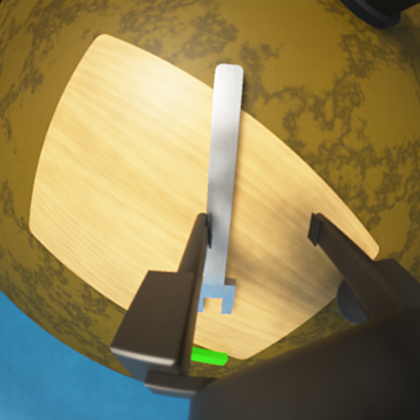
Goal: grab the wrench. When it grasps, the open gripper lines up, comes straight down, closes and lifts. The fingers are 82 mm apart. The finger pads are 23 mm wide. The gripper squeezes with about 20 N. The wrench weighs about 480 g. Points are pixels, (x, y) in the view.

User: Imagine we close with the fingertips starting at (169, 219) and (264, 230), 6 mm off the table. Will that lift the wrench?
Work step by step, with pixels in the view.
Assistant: Way in: clear.
The fingers overlap it by 6 mm from their tips.
Width at the pads: 20 mm
Once gripped, the pads press on it head-on.
Weight: about 480 g
Center of mass: (217, 225), 0 mm horizontally from the middle of where it's gripped
The pads can hold that.
Answer: Yes.
